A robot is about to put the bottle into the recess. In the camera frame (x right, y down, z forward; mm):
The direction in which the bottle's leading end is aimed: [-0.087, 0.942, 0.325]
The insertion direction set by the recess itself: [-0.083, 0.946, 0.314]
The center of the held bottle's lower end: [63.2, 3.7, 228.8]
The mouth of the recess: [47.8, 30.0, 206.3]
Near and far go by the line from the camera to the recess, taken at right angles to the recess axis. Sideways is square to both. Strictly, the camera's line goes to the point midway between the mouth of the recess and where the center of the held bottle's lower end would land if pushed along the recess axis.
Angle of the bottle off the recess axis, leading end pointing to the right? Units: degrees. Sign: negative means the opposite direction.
0
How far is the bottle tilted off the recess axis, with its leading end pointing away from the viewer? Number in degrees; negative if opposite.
1
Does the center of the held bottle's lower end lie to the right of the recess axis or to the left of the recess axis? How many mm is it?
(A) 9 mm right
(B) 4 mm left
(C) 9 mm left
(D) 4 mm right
D
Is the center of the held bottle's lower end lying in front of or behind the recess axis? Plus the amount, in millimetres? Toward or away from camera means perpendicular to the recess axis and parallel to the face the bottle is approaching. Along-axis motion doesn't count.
Behind, 32 mm
